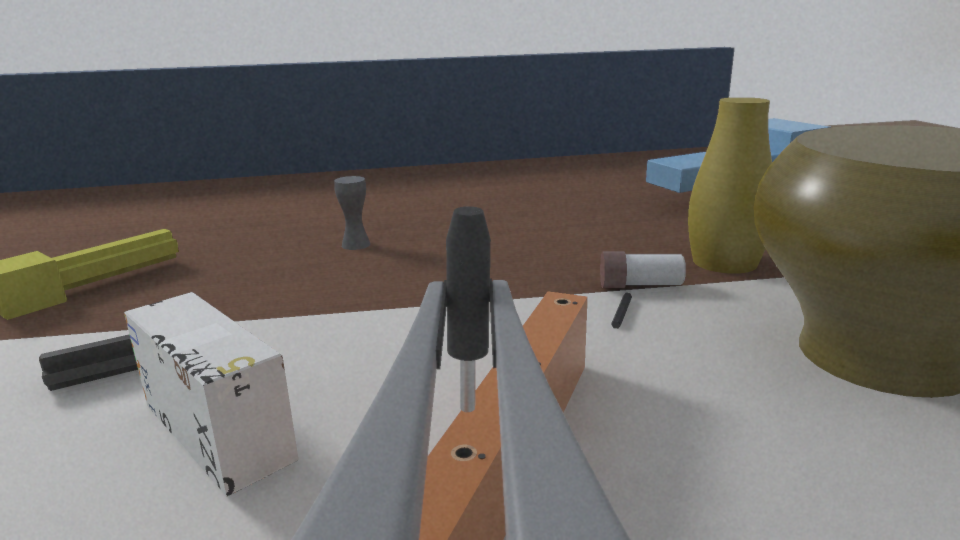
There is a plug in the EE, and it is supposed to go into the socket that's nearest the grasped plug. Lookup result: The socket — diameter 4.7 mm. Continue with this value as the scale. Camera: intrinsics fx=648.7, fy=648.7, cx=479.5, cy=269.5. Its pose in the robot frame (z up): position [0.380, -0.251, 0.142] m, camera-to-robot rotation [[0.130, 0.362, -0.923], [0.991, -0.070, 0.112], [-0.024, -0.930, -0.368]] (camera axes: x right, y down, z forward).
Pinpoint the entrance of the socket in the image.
(463, 452)

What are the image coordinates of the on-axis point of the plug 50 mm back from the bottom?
(468, 231)

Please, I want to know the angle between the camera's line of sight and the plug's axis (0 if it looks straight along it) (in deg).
55 degrees

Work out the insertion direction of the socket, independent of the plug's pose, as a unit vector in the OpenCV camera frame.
[0.02, 0.93, 0.37]

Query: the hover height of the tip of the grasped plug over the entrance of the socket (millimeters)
11.5 mm

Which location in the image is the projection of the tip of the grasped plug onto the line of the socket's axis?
(462, 416)

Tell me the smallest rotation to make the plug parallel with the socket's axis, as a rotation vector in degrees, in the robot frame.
[2, -1, 0]

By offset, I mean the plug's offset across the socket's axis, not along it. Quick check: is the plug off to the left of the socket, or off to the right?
It's off to the right.

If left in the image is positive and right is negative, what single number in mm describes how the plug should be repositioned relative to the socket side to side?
+1.4 mm

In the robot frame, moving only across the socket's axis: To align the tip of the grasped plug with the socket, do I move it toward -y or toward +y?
-y

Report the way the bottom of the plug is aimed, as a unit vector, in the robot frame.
[-0.02, -0.03, -1.00]

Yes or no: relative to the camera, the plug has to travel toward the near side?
Yes

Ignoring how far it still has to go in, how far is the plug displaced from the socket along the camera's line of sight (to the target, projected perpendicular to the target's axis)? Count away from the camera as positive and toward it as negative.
+3.0 mm

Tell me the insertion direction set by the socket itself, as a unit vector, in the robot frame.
[0.00, 0.00, -1.00]

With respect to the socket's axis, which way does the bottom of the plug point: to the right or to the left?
Left

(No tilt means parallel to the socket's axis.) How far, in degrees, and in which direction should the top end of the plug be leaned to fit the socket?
2° to the left
